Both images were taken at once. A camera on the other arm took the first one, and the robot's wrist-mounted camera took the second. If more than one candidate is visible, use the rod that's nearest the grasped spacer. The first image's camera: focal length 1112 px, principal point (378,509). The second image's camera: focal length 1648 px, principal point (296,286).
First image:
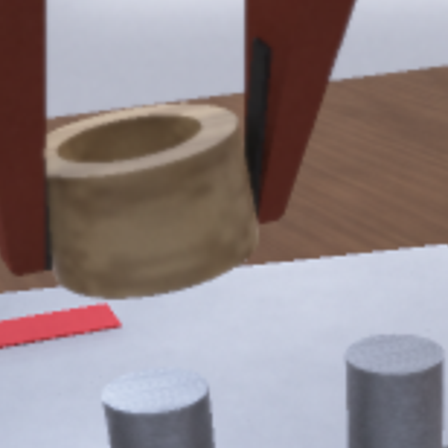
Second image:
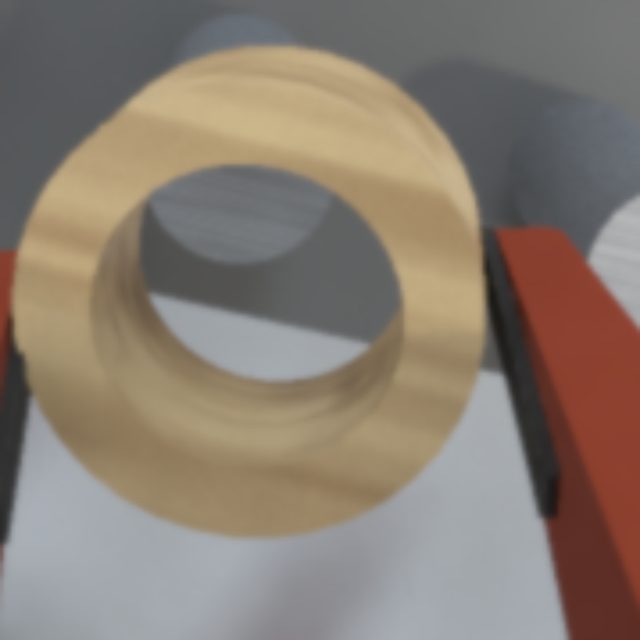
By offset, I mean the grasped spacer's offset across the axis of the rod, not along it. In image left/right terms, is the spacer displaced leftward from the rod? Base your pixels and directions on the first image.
No
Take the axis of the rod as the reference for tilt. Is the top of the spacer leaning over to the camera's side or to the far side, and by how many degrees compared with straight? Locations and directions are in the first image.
To the camera's side, 2.7 degrees.
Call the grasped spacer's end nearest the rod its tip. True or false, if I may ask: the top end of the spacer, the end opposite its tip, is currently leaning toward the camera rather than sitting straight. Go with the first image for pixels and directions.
True
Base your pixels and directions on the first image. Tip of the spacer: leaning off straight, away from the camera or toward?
Away
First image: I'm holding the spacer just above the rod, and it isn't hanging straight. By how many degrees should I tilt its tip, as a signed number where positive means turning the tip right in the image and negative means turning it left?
-6.6°
